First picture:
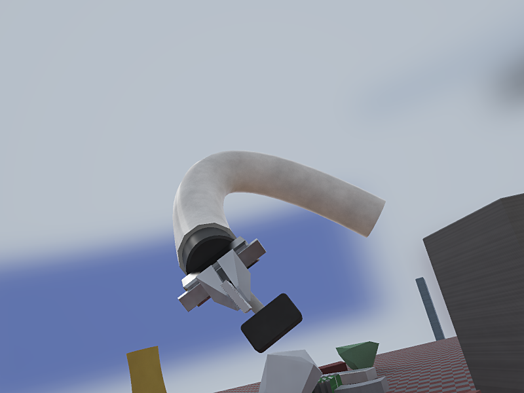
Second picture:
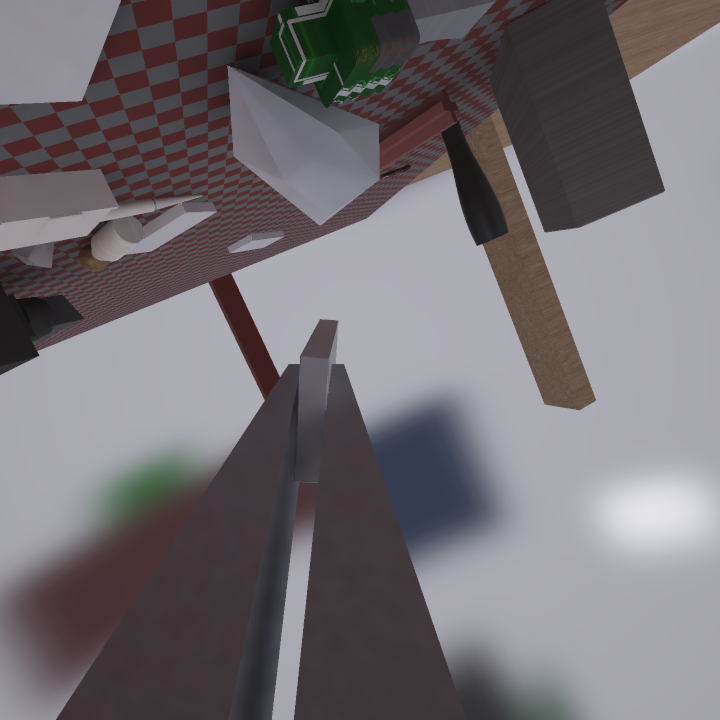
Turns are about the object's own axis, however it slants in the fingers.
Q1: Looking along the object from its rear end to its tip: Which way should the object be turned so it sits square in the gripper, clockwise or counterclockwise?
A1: Counterclockwise

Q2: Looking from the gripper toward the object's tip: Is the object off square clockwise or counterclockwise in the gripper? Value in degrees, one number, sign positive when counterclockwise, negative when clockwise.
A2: -4.1

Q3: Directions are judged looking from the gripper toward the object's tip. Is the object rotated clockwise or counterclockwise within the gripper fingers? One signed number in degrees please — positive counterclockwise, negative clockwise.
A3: -4.1

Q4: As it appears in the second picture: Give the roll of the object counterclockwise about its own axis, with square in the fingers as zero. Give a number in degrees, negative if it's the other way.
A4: -4.1
